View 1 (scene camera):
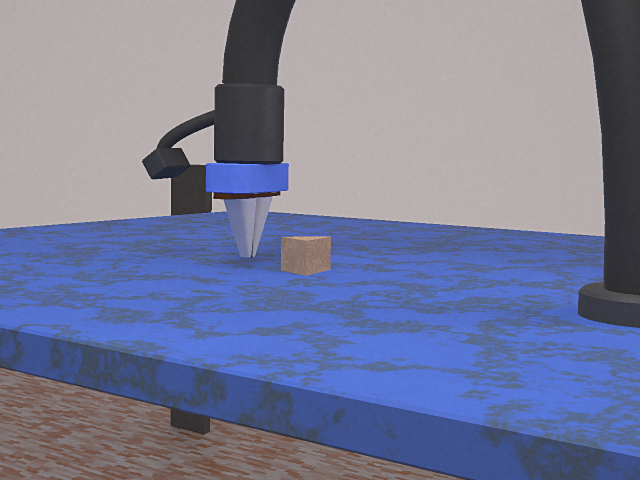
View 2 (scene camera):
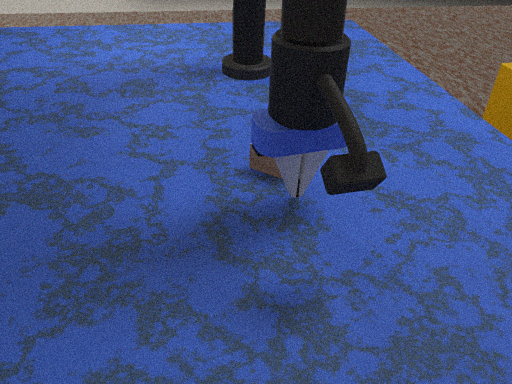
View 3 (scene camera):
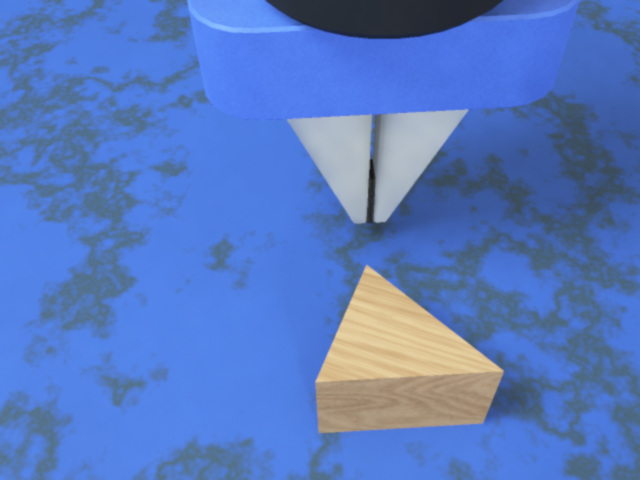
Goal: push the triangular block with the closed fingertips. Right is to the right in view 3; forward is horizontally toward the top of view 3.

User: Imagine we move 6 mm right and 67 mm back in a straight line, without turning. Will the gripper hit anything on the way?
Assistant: Yes.
